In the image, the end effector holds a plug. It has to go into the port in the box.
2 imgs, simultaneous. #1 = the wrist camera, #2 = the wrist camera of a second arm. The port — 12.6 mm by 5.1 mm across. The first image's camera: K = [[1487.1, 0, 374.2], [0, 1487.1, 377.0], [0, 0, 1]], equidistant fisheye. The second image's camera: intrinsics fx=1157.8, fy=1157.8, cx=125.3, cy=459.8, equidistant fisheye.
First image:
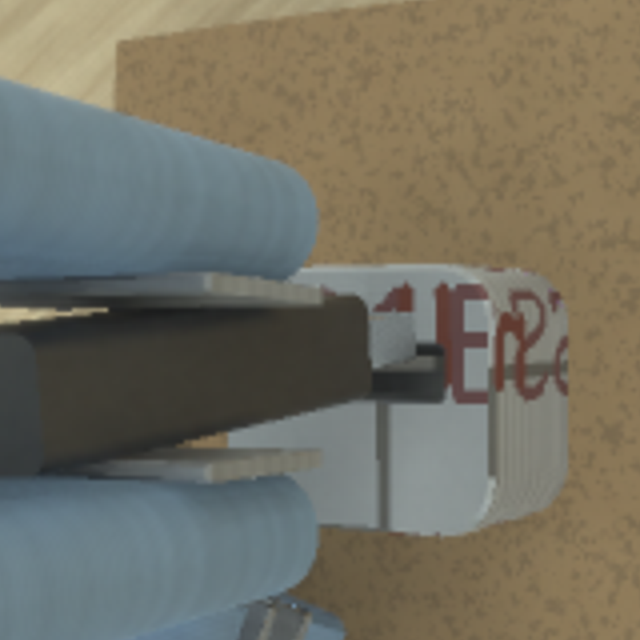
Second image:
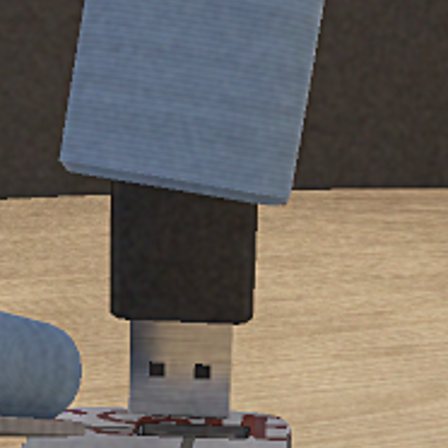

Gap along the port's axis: 1.4 mm
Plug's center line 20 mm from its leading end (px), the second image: (184, 245)
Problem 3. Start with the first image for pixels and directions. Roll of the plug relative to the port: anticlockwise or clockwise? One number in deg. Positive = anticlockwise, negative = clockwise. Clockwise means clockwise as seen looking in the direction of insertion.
1
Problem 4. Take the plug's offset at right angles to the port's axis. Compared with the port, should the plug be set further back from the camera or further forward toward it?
Further forward
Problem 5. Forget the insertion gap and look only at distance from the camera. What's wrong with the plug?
Too far from the camera.
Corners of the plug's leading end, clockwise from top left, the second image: (132, 402), (231, 407), (229, 419), (127, 414)
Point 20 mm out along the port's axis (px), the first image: (263, 381)
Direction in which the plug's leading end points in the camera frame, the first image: [0.49, -0.11, 0.87]
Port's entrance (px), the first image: (384, 372)
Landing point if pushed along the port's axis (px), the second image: (179, 422)
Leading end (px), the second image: (180, 411)
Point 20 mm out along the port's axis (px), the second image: (194, 259)
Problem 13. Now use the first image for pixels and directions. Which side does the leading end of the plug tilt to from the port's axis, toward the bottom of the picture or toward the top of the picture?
Up
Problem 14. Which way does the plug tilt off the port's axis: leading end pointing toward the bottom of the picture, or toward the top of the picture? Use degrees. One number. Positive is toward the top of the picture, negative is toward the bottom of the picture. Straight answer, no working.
4
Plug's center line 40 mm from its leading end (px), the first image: (85, 382)
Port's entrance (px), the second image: (193, 430)
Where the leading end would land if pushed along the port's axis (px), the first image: (367, 336)
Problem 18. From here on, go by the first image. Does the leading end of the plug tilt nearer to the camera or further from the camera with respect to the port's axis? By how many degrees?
Further, 1°
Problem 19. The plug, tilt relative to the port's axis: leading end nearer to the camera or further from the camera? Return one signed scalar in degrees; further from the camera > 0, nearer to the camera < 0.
1
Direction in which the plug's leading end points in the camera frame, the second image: [-0.01, 0.93, 0.36]
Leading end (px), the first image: (360, 336)
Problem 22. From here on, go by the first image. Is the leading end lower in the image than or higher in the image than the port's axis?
Higher
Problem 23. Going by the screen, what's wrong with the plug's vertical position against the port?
It's high
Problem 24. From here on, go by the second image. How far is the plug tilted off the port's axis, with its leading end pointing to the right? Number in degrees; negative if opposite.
-1
